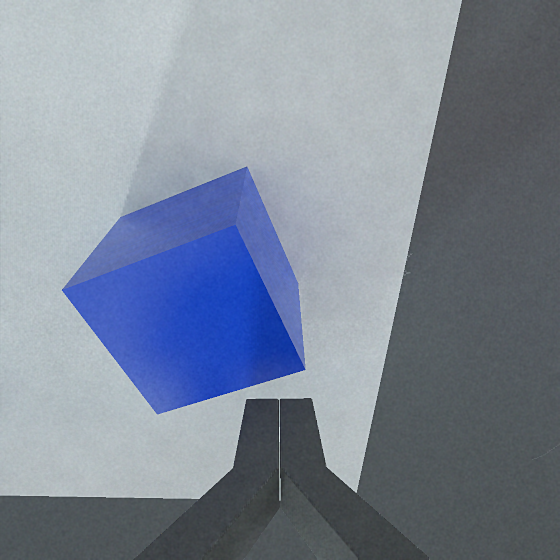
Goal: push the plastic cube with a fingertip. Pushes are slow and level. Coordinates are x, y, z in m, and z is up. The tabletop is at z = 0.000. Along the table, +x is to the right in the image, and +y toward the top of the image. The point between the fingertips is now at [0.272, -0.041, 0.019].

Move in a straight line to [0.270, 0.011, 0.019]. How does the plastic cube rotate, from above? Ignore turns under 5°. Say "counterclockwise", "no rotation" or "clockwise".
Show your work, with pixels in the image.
The push goes from [279, 419] to [271, 270].
In the image, it goes mostly up.
The center of mass is at [203, 285].
The push's line passes right of the center of mass.
Pushing up, right of the center of mass, turns it counterclockwise.
Answer: counterclockwise

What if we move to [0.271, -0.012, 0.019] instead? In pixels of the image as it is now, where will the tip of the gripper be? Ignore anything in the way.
[274, 343]
